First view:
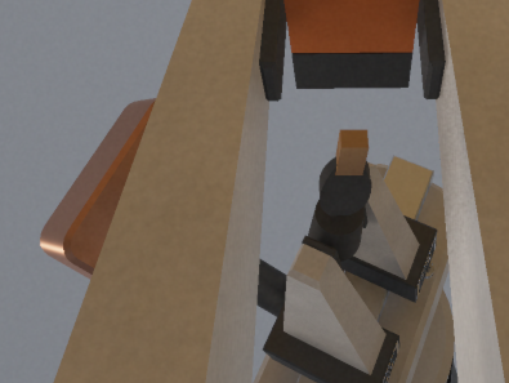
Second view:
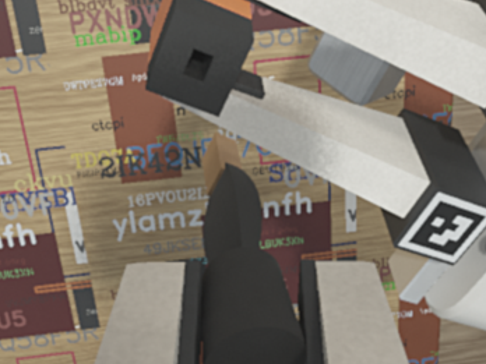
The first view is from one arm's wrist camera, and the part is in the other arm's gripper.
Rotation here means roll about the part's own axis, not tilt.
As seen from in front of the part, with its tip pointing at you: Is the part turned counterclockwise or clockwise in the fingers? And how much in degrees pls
27° counterclockwise

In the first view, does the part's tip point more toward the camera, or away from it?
Toward
